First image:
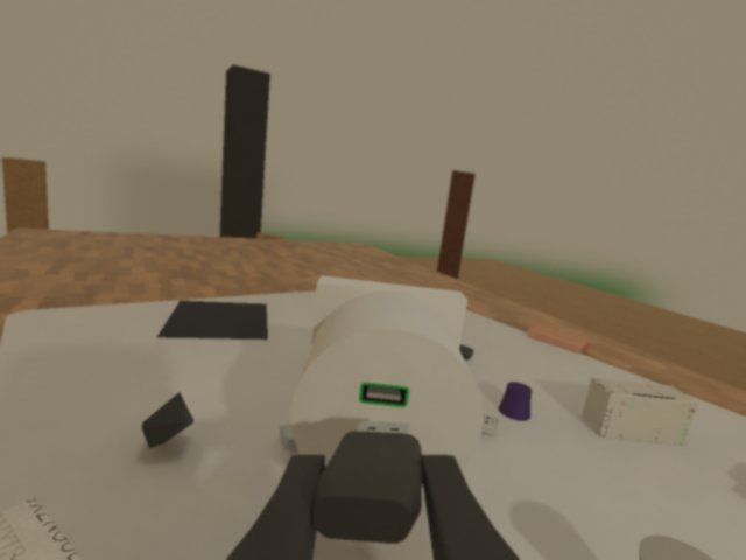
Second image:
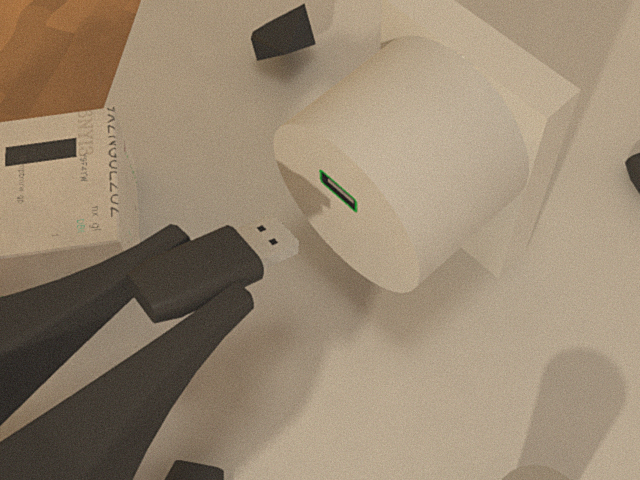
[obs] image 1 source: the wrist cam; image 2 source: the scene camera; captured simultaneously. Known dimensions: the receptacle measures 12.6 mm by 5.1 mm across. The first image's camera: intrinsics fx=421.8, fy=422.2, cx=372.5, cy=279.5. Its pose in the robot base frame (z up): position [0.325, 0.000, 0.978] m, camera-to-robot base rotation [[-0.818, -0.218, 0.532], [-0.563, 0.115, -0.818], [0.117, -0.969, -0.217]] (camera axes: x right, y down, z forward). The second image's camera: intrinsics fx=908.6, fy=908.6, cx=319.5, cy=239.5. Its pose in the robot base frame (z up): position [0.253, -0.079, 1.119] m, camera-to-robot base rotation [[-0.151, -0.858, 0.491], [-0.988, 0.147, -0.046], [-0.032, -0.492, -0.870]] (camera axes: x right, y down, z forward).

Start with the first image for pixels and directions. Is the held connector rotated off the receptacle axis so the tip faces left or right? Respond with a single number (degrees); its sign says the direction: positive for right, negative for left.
5.7

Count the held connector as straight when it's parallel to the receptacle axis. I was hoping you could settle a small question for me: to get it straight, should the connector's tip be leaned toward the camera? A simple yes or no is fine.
Yes

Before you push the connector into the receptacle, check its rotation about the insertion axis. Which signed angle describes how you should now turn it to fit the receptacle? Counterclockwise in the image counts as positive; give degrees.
-6.7°

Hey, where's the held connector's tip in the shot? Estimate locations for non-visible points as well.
[385, 431]

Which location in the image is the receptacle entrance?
[384, 394]

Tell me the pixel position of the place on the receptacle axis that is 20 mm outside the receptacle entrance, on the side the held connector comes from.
[386, 435]

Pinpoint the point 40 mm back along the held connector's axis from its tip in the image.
[362, 516]

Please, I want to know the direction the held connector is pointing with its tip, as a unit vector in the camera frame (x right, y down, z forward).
[0.11, 0.04, 0.99]

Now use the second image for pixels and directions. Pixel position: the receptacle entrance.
[338, 190]

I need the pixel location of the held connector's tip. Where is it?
[285, 232]

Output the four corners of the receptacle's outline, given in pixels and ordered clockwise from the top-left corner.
[321, 171], [355, 200], [355, 210], [321, 181]

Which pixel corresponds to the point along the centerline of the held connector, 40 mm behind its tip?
[144, 297]

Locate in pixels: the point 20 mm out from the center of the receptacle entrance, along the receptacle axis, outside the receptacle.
[280, 237]

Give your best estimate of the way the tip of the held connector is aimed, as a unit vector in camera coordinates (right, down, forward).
[0.80, -0.38, 0.46]

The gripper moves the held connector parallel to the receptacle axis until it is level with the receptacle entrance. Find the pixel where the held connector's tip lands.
[337, 190]

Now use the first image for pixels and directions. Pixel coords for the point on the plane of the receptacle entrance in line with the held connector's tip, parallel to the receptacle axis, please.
[383, 394]
